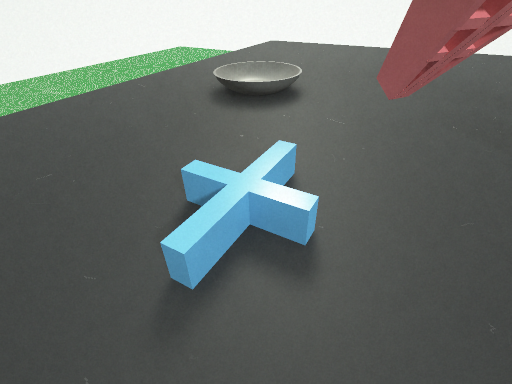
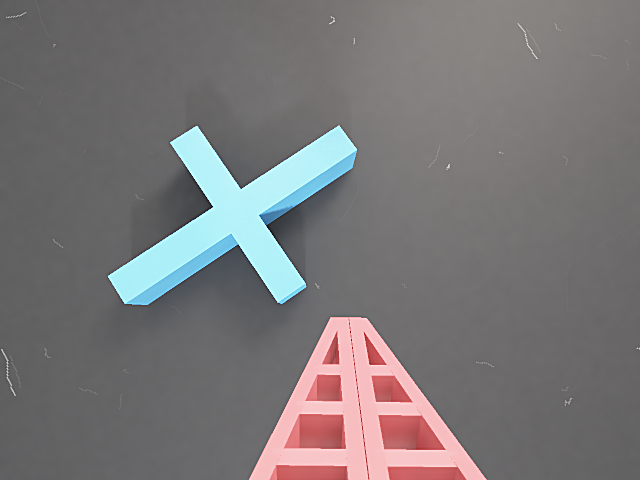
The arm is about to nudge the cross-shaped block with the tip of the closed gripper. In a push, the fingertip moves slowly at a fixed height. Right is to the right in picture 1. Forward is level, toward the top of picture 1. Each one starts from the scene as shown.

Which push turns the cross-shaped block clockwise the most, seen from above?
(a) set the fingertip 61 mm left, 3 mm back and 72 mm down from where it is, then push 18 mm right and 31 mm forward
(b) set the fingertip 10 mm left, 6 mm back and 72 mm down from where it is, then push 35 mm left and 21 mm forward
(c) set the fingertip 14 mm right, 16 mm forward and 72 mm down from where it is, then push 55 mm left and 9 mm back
(c)

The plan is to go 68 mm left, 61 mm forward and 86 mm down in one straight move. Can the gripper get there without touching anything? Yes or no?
No

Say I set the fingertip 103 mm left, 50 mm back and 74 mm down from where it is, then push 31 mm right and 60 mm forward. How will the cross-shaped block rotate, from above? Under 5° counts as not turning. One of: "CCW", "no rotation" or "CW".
no rotation

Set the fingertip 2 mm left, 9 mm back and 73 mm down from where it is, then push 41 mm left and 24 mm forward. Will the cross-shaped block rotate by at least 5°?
No.

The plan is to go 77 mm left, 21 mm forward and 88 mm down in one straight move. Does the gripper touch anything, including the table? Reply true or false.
true

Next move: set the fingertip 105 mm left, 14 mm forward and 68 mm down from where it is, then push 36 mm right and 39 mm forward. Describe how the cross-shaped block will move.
It slides, and turns clockwise by about 30° (seen from above).

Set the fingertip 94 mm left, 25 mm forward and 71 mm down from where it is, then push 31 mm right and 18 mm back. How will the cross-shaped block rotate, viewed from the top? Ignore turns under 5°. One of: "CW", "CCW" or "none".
CCW

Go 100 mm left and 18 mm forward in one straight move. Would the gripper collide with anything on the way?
No

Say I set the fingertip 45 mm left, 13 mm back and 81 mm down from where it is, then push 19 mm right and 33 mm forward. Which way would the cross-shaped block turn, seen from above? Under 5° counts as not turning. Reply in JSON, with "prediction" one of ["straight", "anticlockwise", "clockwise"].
{"prediction": "anticlockwise"}

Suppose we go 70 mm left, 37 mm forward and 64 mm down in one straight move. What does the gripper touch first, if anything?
The cross-shaped block

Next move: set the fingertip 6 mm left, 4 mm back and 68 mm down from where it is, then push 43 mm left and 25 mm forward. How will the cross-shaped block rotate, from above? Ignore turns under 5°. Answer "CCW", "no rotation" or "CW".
no rotation
